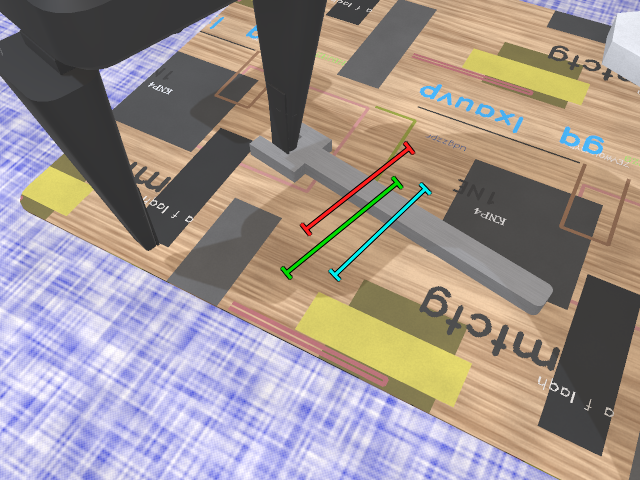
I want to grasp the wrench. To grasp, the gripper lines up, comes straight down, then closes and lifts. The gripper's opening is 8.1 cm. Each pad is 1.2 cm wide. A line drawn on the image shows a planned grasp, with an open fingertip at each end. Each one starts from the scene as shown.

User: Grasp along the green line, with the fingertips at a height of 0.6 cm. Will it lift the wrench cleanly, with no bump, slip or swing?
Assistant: Yes

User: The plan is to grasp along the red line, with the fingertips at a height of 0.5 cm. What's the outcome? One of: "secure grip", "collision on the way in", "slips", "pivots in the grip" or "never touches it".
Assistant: secure grip
